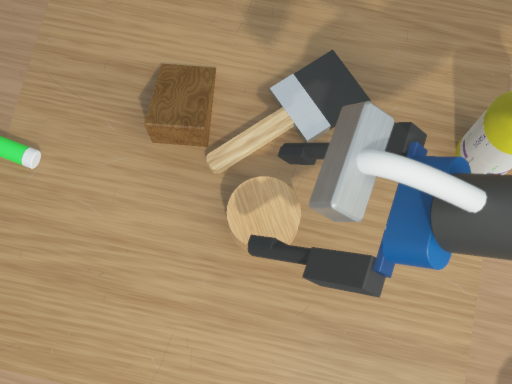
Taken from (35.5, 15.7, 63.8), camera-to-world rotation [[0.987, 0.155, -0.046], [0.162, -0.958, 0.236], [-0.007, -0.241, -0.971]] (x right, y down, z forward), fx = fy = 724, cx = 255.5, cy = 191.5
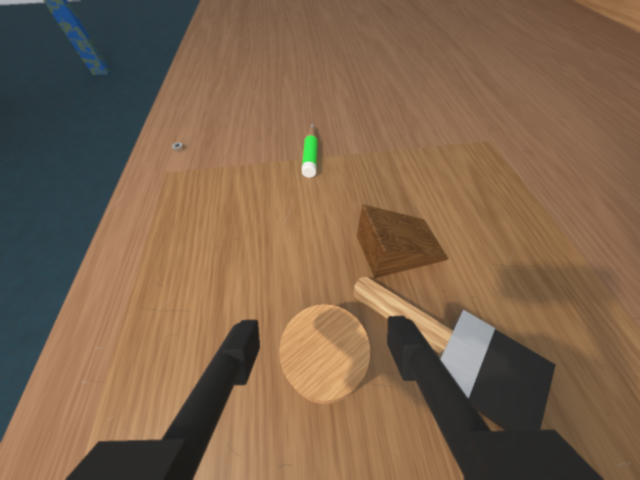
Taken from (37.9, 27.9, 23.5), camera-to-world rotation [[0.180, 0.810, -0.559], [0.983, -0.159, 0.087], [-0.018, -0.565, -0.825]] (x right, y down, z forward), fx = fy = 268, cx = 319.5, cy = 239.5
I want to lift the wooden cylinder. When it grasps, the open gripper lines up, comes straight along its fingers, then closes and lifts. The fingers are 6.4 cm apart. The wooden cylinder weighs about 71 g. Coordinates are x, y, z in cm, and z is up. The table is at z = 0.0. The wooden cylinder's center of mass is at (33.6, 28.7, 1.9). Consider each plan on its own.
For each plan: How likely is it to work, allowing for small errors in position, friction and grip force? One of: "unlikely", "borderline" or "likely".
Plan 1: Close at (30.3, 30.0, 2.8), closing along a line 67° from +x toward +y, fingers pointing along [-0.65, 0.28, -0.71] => unlikely
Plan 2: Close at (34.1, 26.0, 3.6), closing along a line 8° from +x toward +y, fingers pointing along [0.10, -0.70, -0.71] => borderline
